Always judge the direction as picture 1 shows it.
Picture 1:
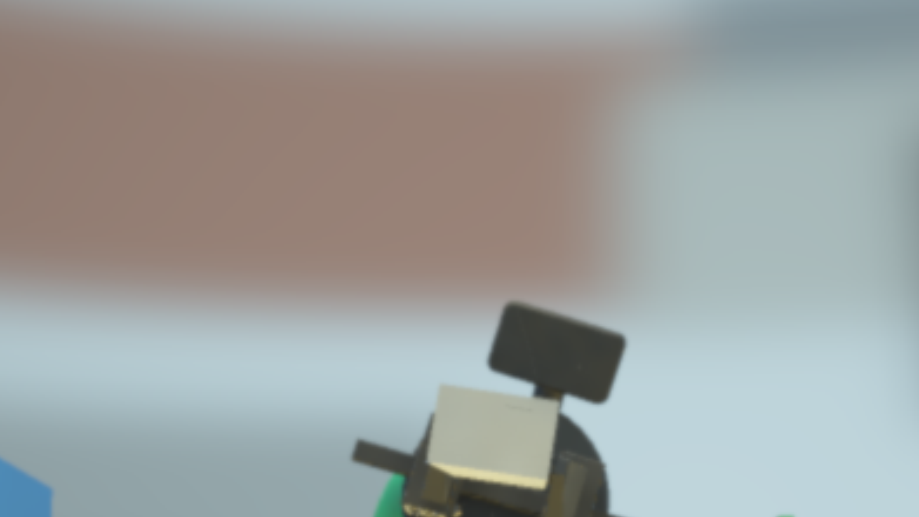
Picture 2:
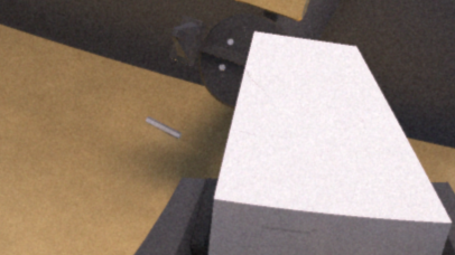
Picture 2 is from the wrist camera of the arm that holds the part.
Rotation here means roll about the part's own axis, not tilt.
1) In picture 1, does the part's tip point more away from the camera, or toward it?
Toward
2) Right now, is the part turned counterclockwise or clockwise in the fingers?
Counterclockwise
